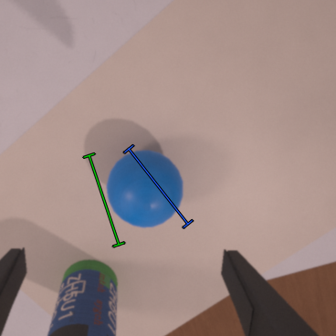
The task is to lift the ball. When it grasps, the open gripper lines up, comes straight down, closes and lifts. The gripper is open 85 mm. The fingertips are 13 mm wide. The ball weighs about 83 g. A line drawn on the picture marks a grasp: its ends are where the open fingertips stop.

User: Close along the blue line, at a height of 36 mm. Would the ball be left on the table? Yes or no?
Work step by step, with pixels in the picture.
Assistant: Open fingertips: (128, 149) and (187, 224)
Way in: clear.
The fingers overlap it by 27 mm from their tips.
Width at the pads: 61 mm
Once gripped, the pads press on it about 15° from head-on.
Weight: about 83 g
Center of mass: (144, 188), 11 mm horizontally from the middle of where it's gripped
The pads can hold that.
Answer: No
